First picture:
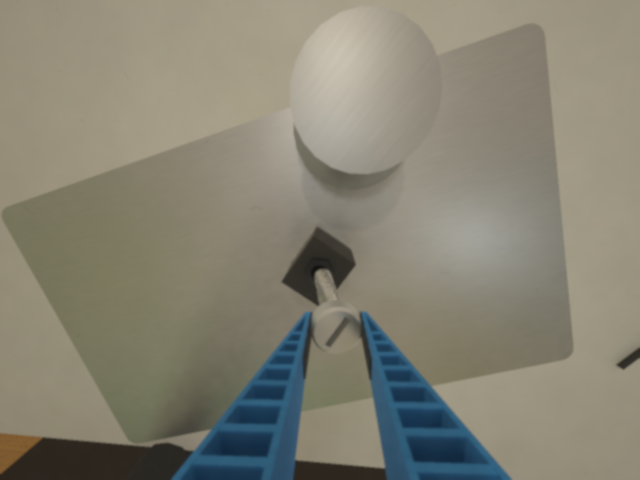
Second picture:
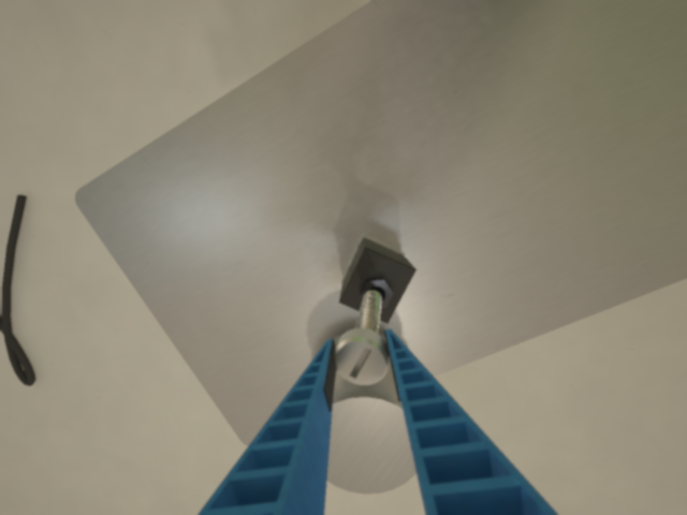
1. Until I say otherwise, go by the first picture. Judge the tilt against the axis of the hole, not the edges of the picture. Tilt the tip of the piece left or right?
Right
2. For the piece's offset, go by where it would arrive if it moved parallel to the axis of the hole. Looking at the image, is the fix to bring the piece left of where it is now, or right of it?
The fix is to bring it left.
